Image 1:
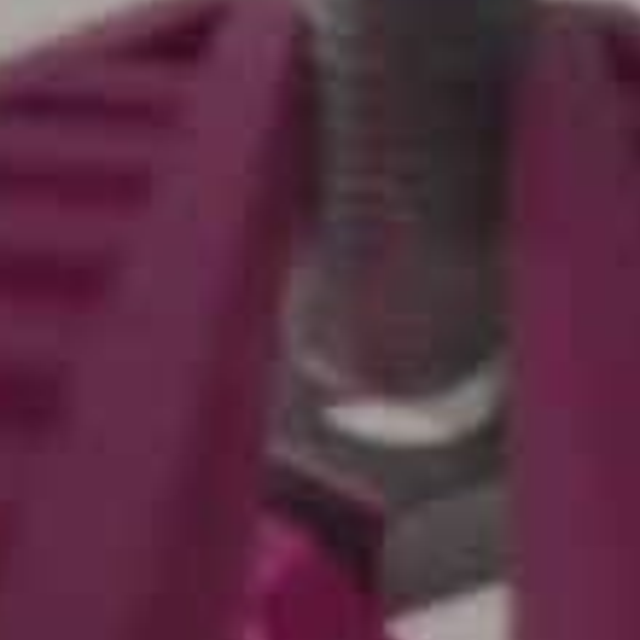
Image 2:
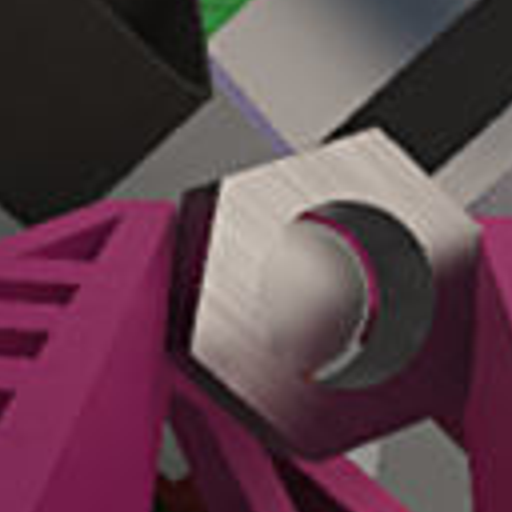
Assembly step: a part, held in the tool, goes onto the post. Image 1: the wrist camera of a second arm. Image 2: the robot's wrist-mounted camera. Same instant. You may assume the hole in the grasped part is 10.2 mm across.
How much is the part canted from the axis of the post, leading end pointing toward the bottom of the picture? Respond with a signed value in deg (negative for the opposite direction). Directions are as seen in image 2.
-1
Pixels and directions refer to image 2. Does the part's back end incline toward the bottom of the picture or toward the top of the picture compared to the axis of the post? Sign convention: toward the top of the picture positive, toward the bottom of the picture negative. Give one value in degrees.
-1
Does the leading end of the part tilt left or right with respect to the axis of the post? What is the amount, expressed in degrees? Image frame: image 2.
7° left
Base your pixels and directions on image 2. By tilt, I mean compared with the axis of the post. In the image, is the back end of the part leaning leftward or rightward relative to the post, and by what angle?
Rightward, 7°
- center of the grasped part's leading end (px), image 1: x=398, y=358
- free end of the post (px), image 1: x=394, y=322
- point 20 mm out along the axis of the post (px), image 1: x=380, y=568
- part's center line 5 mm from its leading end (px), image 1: x=385, y=432
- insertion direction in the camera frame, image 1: [0.06, -0.81, -0.58]
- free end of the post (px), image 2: x=293, y=296
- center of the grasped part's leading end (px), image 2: x=297, y=296
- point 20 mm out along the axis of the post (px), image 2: x=373, y=285
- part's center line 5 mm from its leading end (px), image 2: x=326, y=295
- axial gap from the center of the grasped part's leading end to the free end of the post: 2.9 mm
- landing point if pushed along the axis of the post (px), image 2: x=287, y=297
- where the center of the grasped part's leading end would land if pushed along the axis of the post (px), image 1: x=400, y=319
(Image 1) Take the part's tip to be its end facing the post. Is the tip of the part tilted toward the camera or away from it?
away
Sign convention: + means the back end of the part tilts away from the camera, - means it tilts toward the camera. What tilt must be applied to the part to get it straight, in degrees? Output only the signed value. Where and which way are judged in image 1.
+6
